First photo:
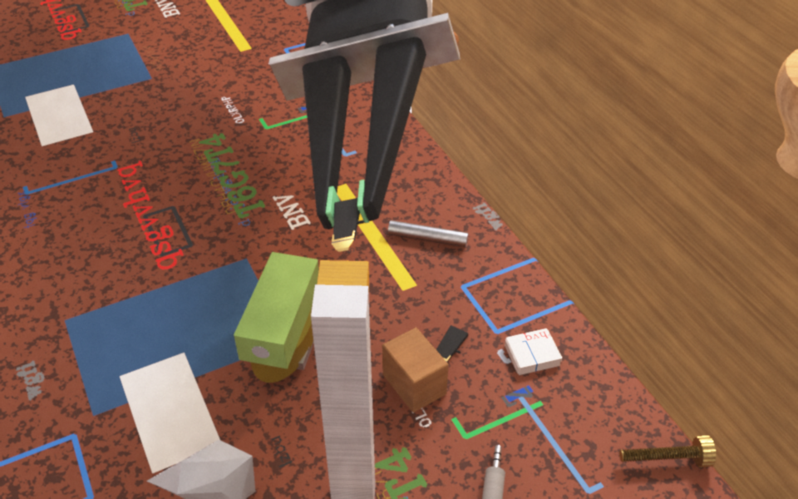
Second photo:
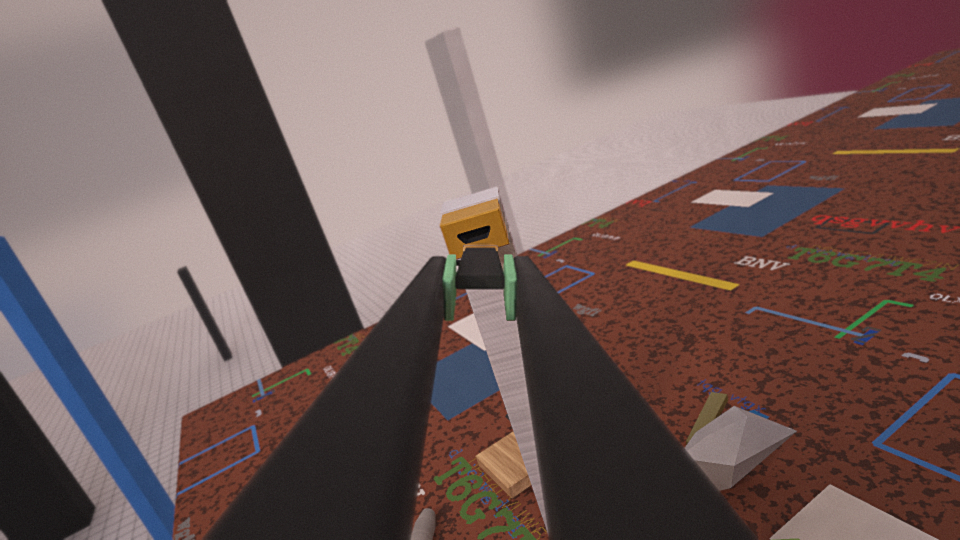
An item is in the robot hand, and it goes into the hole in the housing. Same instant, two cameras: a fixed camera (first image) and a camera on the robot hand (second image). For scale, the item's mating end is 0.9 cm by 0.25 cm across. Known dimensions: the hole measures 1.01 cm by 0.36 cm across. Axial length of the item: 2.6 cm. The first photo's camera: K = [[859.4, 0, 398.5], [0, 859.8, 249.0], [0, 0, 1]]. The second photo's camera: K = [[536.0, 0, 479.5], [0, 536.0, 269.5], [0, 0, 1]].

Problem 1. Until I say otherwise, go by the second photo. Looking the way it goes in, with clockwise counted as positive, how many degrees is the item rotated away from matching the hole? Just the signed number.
+16.9

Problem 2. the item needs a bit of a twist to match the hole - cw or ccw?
ccw

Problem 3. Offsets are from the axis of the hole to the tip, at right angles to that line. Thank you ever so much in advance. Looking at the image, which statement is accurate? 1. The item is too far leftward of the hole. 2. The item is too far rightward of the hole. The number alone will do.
2
